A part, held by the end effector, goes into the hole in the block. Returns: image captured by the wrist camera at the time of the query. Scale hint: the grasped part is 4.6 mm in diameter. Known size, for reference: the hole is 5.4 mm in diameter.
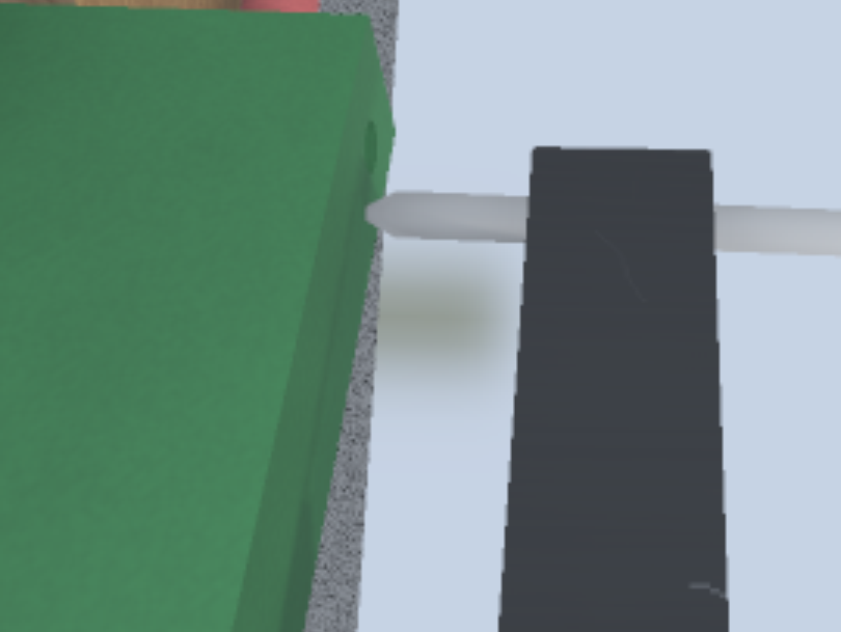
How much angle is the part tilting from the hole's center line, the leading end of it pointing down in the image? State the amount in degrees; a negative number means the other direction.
-1

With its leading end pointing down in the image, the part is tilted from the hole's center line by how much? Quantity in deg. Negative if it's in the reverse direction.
-1

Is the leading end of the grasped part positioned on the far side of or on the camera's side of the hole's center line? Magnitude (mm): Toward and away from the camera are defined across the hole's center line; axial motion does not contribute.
camera's side, 1.7 mm

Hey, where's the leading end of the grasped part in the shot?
(367, 213)

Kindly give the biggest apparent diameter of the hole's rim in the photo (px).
54 px

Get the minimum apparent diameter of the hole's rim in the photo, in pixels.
12 px

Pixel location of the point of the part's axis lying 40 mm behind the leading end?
(773, 230)

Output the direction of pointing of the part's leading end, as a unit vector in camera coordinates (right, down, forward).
[-1.00, -0.04, -0.05]

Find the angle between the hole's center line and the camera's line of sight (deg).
77°

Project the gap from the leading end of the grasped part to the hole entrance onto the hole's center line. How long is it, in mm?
0.2 mm

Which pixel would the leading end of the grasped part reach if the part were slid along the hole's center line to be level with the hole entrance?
(366, 213)

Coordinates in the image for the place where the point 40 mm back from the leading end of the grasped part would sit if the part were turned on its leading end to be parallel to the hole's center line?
(775, 223)

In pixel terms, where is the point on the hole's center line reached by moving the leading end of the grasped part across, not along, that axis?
(372, 147)

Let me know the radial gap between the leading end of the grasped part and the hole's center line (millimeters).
6.7 mm
